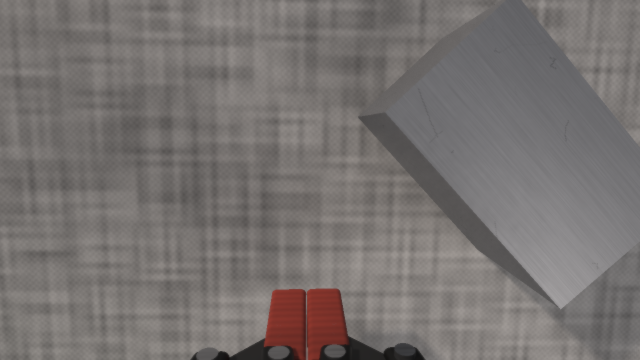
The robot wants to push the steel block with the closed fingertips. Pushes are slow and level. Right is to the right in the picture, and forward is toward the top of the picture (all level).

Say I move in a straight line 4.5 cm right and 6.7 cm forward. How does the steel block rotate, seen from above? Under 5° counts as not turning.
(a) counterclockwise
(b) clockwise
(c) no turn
b

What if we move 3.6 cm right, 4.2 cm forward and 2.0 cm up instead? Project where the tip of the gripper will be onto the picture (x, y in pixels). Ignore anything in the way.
(460, 189)

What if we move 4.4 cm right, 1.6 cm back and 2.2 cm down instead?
(429, 330)

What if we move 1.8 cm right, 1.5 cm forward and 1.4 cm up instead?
(375, 287)

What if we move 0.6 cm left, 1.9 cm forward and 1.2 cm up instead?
(283, 271)
